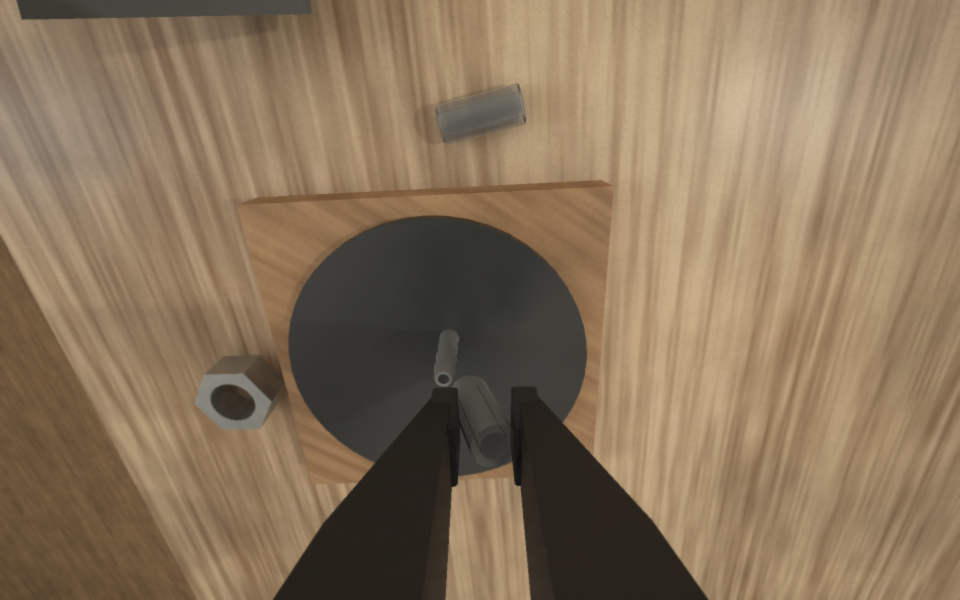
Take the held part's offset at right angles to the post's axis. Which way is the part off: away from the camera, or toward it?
away
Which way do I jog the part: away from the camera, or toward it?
toward
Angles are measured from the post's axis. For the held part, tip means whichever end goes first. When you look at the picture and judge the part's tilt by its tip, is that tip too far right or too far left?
The tip is too far left.
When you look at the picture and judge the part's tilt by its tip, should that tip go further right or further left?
The tip should go further right.
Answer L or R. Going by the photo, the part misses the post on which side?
R
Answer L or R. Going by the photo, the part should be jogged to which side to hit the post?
L
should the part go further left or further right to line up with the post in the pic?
further left
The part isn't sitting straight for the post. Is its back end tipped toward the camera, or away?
Toward
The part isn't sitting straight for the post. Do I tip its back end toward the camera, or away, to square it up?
Away
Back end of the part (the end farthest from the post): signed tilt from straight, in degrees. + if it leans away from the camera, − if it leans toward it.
-7°
